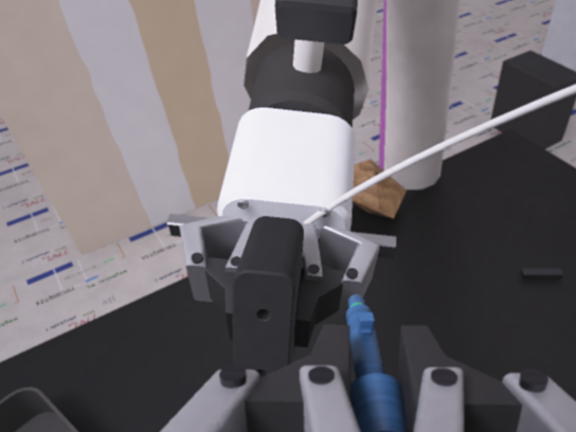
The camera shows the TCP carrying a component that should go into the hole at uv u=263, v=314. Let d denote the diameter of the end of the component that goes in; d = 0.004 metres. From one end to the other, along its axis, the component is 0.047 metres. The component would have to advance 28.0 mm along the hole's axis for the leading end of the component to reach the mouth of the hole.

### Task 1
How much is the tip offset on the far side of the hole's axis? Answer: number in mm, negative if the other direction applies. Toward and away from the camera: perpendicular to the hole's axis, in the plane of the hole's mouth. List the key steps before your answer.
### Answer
Tip at (356, 300), hole at (263, 314)
Gap along the axis ≈ 28.0 mm
Pushed straight in, it lands at (354, 249)
Its miss has a component of 76.6 px closer to the camera
Scale that way ≈ 2.71 px/mm
Offset = 76.6 / 2.71 = 28.3 mm
So: -28.3
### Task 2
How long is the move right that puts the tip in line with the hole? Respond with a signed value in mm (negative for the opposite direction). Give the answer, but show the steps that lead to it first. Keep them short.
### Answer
Tip at (356, 300), hole at (263, 314)
Gap along the axis ≈ 28.0 mm
Pushed straight in, it lands at (354, 249)
Its miss has a component of 82.2 px right
Scale that way ≈ 3.19 px/mm
Offset = 82.2 / 3.19 = 25.8 mm
So: -25.8
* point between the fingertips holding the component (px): (373, 365)
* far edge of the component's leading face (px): (354, 307)
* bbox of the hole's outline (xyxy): [256, 309, 270, 320]
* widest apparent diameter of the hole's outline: 14 px
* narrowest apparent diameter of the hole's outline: 11 px
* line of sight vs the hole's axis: 36°
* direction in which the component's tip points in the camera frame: [-0.07, -0.54, 0.84]
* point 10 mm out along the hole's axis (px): (259, 333)
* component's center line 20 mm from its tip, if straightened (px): (357, 350)
